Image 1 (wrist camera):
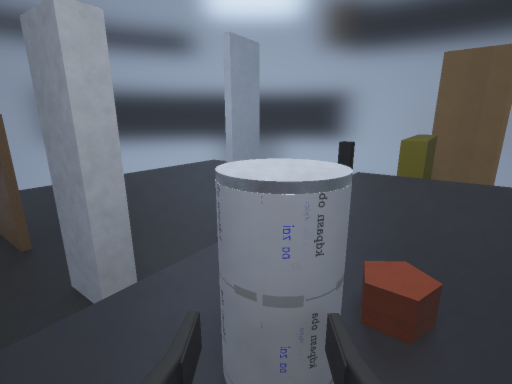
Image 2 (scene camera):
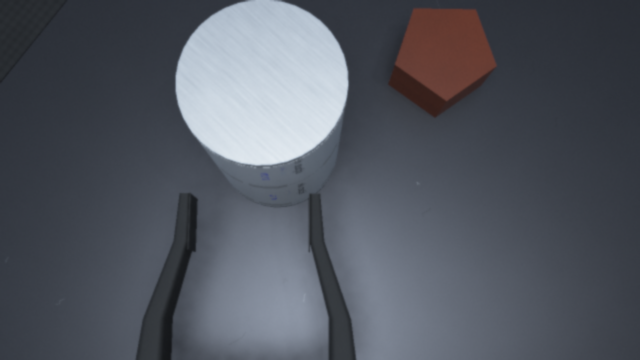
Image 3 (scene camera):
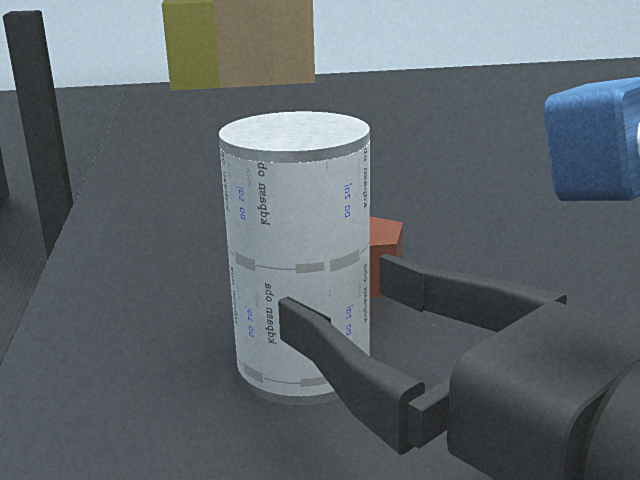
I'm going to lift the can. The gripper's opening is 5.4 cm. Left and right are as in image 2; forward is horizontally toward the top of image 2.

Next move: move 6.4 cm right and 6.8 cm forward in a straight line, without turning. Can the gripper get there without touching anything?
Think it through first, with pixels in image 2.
Path of the gripper's tip: (251, 196) to (384, 58)
Height above the table: 5.7 cm to 5.7 cm
After 1.8 cm, a finger hits the can at (217, 165).
Answer: No
